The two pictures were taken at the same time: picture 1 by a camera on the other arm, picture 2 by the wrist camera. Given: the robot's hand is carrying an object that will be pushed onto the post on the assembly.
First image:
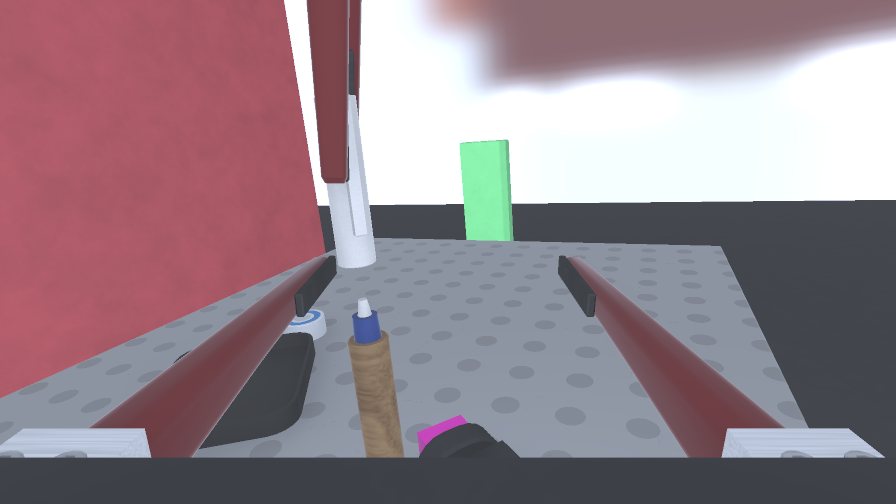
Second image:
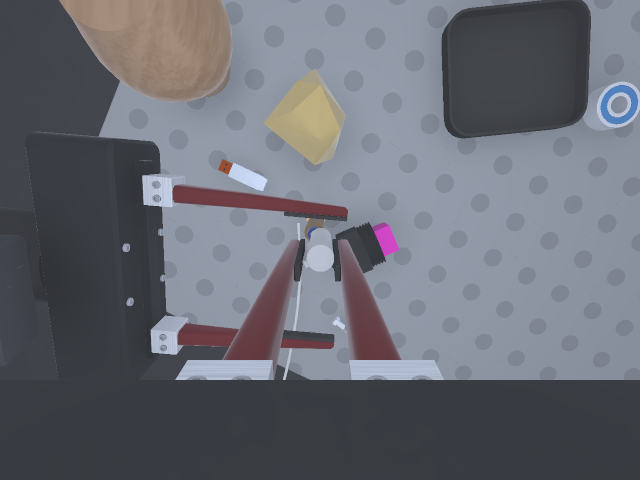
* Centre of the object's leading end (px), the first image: (357, 263)
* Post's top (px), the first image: (362, 299)
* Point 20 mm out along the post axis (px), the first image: (353, 240)
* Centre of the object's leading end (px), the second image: (320, 237)
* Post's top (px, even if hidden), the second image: (313, 235)
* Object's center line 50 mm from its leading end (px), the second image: (320, 257)
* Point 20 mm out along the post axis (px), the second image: (312, 241)
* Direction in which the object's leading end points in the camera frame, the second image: [-0.01, -0.18, 0.98]
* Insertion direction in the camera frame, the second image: [0.00, -0.17, 0.99]
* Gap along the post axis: 11.1 mm
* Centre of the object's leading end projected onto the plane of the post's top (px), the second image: (320, 234)
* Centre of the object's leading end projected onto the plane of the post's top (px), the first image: (362, 294)
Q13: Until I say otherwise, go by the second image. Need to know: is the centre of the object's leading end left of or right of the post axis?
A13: Right
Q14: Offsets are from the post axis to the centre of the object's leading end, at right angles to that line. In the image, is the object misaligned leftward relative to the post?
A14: No
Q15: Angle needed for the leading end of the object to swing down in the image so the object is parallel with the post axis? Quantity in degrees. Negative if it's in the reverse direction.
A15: 0
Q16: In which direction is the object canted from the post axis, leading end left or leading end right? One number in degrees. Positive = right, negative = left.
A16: 0
